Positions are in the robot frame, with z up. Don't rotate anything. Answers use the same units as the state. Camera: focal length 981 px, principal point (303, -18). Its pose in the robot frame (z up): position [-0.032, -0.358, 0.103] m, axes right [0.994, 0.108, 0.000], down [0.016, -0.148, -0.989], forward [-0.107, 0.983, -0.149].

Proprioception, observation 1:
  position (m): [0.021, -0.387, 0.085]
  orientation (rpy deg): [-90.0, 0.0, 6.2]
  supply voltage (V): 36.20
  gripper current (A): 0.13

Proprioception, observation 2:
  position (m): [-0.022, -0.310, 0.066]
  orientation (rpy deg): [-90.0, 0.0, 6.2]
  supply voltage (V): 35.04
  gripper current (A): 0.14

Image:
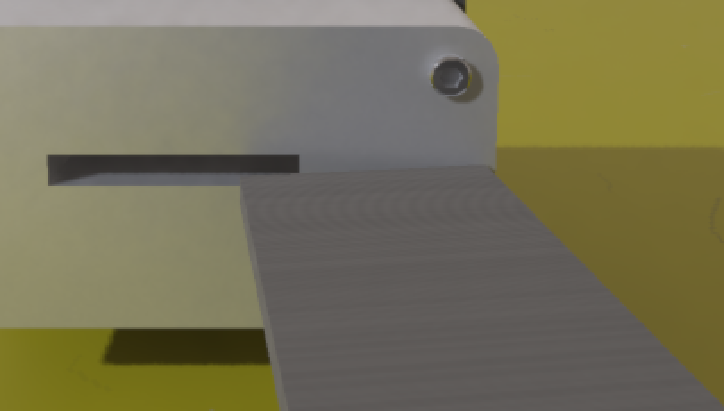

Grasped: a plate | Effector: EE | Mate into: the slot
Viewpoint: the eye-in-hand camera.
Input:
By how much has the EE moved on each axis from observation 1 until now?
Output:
[-0.043, 0.077, -0.019]

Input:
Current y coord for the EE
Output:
-0.310

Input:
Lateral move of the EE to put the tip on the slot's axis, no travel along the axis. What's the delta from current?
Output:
[-0.021, -0.002, 0.001]
